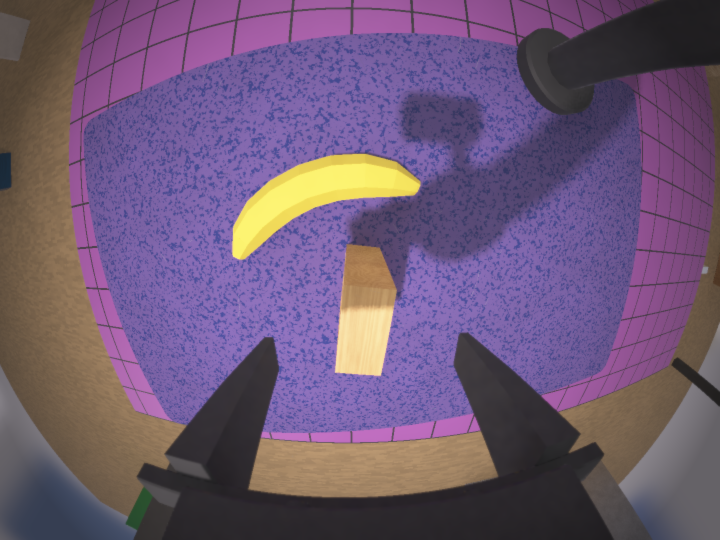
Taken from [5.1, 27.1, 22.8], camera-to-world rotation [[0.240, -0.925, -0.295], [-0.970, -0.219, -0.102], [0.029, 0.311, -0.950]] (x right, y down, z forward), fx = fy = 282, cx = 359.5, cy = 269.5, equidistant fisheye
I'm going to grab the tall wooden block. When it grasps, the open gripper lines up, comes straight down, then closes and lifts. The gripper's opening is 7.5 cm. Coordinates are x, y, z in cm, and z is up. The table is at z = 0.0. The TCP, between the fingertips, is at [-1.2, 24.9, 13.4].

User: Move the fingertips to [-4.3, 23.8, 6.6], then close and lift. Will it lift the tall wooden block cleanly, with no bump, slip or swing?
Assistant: Yes

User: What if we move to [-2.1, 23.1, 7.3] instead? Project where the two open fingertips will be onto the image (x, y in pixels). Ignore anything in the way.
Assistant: [326, 315] and [444, 312]

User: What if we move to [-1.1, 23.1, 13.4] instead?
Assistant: [318, 361] and [489, 351]
